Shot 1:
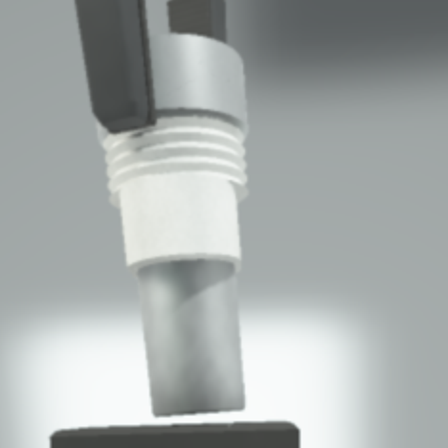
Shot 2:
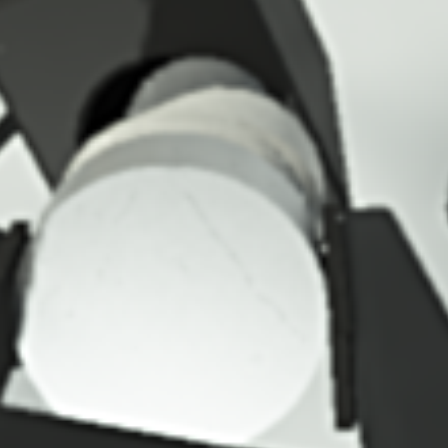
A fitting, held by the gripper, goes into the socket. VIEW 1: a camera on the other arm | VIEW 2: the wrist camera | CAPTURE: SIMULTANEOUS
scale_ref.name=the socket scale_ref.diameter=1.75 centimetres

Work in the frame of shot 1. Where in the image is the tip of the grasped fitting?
(199, 414)
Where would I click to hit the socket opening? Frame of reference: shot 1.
(195, 424)
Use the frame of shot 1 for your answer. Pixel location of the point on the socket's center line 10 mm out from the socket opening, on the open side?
(193, 363)
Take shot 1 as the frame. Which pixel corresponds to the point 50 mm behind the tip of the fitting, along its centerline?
(170, 106)
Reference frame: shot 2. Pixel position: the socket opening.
(163, 139)
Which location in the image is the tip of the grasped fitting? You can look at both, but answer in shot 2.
(203, 130)
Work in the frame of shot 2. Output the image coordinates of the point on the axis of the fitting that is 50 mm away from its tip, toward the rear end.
(175, 291)
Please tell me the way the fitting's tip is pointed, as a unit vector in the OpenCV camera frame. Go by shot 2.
[-0.07, -0.33, 0.94]
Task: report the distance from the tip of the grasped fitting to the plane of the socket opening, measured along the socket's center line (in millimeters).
1.6 mm
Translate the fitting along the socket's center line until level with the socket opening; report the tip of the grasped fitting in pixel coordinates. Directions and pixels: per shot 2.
(203, 126)
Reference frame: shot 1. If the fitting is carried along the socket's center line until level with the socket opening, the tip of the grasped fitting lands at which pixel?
(200, 423)
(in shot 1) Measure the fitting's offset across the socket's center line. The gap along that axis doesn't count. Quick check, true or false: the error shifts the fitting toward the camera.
False
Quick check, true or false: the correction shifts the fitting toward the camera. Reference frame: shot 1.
True
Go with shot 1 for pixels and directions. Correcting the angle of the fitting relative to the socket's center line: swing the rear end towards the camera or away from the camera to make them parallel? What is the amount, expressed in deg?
Towards, 1°
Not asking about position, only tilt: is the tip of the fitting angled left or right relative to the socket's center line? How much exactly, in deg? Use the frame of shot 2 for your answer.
Right, 1°
